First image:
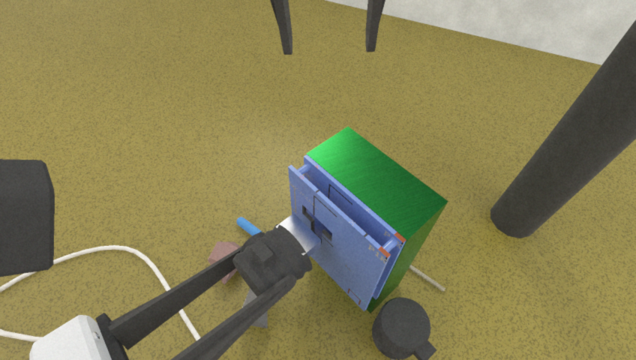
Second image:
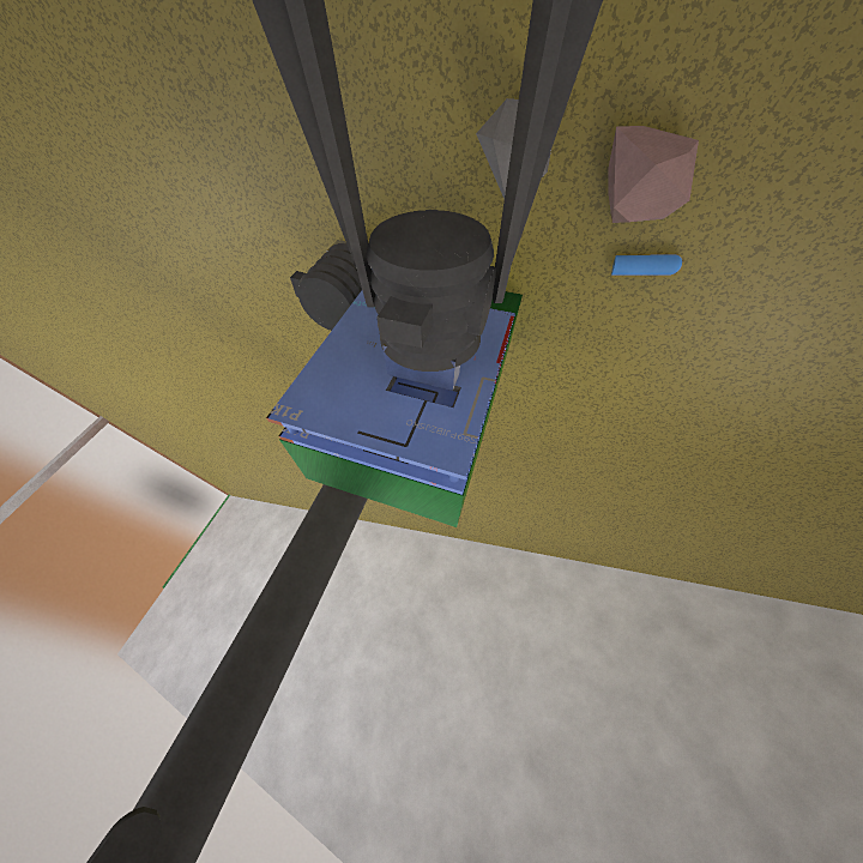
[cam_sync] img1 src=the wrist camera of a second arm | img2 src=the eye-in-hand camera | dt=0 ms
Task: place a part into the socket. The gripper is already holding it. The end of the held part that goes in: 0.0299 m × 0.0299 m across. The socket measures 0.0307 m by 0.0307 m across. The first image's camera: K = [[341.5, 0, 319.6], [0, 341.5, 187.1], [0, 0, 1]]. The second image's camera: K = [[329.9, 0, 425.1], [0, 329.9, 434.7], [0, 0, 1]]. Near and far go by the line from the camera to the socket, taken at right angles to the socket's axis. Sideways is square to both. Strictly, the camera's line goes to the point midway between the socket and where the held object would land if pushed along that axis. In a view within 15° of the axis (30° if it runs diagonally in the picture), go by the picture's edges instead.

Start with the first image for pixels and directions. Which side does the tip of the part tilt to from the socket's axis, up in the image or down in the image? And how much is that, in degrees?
0°
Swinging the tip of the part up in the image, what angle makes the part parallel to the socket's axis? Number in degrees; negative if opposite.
0
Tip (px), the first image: (307,235)
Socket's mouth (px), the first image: (316,229)
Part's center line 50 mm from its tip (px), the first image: (253,279)
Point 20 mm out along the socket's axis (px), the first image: (296,245)
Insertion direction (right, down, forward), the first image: [0.74, -0.54, 0.41]
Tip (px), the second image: (430,360)
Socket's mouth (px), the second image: (430,374)
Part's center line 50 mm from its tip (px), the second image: (429,248)
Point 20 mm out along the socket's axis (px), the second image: (430,340)
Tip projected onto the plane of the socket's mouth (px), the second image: (430,374)
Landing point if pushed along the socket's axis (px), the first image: (316,229)
